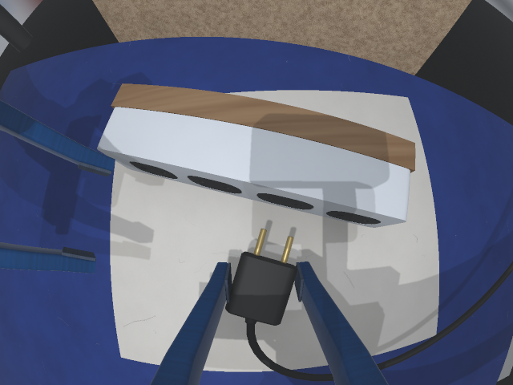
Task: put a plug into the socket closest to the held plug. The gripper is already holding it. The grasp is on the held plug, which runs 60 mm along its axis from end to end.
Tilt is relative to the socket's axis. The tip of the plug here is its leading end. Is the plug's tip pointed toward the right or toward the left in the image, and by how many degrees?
Toward the right, 3°
